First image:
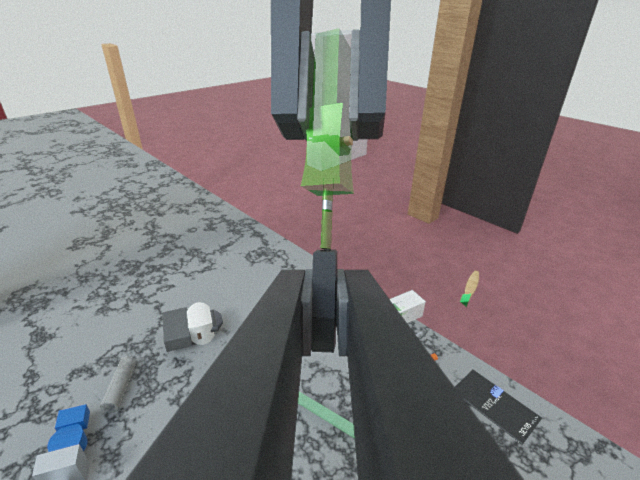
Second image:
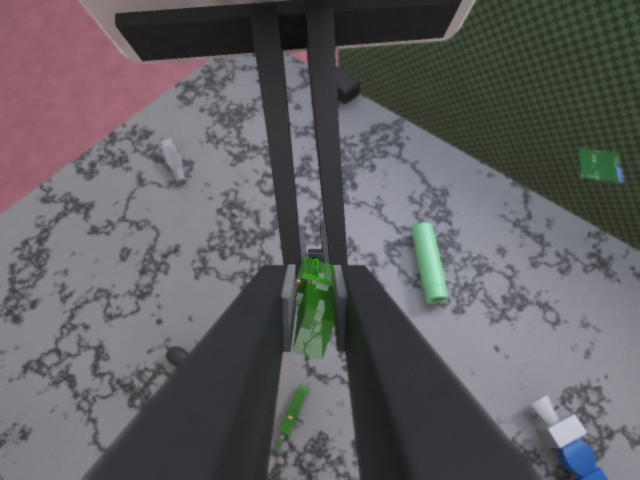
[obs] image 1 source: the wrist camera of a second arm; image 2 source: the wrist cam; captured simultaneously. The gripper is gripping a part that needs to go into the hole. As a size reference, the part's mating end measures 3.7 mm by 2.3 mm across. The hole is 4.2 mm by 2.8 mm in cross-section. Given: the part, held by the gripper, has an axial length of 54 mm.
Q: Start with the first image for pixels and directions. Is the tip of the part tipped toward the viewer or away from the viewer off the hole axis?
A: toward
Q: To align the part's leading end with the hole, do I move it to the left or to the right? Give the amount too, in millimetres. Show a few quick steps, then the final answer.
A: Tip at (325, 248), hole at (325, 250)
Gap along the axis ≈ 0.4 mm
Pushed straight in, it lands at (325, 250)
Its miss has a component of 0.1 px to the right
Scale that way ≈ 4.13 px/mm
Offset = 0.1 / 4.13 = 0.0 mm
Answer: 0.0 mm
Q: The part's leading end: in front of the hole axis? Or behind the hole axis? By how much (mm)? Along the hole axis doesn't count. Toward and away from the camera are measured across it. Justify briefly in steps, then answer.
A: Tip at (325, 248), hole at (325, 250)
Gap along the axis ≈ 0.4 mm
Pushed straight in, it lands at (325, 250)
Its miss has a component of 0.0 px toward the viewer
Scale that way ≈ 0.4 px/mm
Offset = 0.0 / 0.4 = 0.0 mm
Answer: 0.0 mm
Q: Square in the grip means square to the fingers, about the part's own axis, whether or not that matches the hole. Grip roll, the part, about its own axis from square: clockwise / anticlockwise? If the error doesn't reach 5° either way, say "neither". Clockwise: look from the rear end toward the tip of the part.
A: clockwise
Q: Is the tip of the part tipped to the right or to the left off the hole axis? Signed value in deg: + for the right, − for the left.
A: -1
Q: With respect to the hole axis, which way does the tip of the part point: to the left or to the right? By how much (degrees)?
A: left, 1°
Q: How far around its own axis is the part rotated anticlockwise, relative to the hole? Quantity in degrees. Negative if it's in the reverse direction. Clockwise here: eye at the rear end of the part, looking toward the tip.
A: -17
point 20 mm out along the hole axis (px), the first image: (327, 167)
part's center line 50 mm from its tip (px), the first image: (333, 55)
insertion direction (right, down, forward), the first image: [-0.02, 1.00, 0.07]
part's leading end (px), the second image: (314, 262)
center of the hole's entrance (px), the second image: (315, 263)
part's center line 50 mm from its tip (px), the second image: (313, 329)
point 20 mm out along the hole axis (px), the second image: (315, 269)
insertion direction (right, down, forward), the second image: [-0.02, -0.04, 1.00]
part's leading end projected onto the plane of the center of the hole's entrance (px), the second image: (314, 262)
